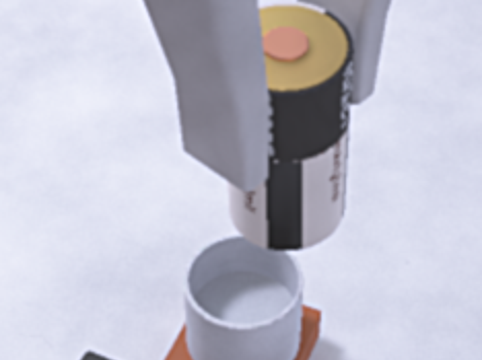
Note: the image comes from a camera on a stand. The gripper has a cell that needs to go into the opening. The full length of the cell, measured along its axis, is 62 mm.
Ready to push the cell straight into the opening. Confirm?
No. Tilt the cell's back end 2.1 degrees right and 2.9 degrees to the far side, pivoting on its tip. Shift the cell 12.0 mm left. Then push it straight in.
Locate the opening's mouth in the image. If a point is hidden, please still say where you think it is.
[243, 279]
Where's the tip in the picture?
[286, 205]
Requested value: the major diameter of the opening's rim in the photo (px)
111 px
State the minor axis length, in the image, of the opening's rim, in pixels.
87 px
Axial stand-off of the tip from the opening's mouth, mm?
34.2 mm
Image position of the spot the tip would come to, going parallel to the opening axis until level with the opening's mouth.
[282, 280]
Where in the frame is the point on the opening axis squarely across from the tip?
[243, 204]
